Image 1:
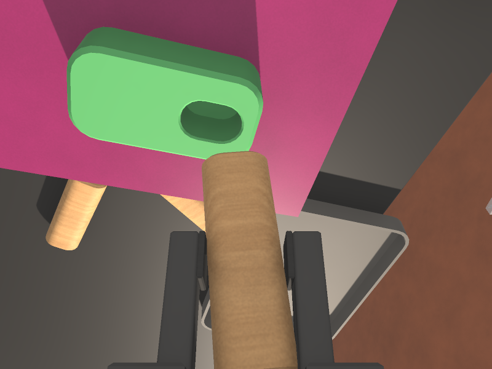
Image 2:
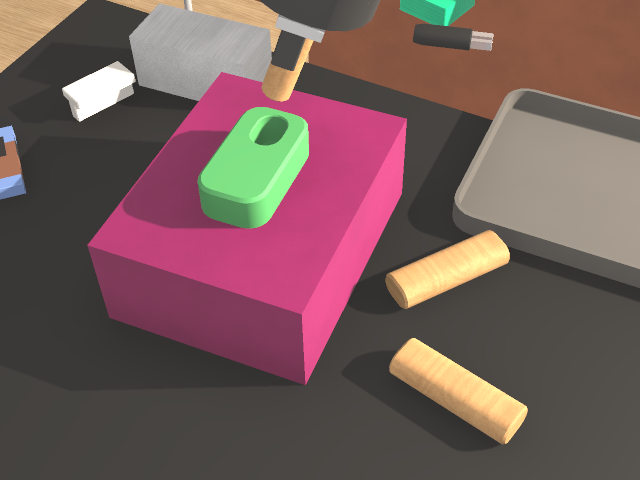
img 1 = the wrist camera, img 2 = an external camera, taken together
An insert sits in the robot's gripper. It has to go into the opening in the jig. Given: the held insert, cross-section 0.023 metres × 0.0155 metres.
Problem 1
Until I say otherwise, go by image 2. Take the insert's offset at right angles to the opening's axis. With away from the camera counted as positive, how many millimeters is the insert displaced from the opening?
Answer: 7.6 mm
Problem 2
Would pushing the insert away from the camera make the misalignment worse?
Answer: Yes
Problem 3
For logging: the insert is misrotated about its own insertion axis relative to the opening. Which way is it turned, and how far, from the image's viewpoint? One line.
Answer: counterclockwise 14 degrees
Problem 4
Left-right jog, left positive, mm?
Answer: 5.4 mm
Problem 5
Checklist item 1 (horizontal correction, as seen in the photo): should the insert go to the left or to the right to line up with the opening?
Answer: Left
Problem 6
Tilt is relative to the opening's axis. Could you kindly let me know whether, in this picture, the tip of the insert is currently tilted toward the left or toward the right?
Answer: The tip is tilted toward the left.
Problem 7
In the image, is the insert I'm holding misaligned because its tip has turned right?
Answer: No
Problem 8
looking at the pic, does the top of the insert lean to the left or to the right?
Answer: right
